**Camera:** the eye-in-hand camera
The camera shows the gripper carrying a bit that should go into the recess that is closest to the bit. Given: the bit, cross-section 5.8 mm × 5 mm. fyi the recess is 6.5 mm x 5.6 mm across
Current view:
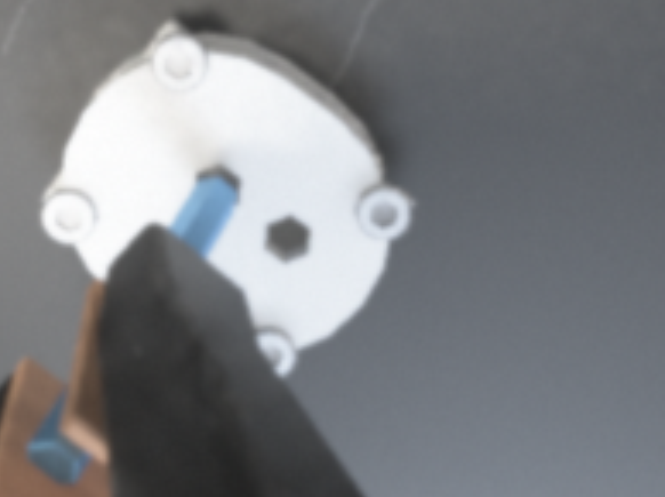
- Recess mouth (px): [217, 188]
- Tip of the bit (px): [216, 196]
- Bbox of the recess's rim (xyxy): [193, 164, 241, 213]
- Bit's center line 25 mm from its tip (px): [149, 304]
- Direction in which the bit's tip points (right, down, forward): [0.27, -0.58, 0.77]
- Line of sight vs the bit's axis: 33°
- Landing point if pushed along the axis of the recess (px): [217, 189]
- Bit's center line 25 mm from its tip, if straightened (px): [205, 266]
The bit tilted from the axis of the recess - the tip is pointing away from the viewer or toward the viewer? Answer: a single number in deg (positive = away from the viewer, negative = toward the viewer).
-13
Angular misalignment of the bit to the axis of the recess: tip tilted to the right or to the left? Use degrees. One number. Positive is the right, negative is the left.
12
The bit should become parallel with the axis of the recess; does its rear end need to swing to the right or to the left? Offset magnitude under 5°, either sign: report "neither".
Right
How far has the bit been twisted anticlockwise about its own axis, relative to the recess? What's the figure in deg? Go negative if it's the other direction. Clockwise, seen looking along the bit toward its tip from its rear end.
-5
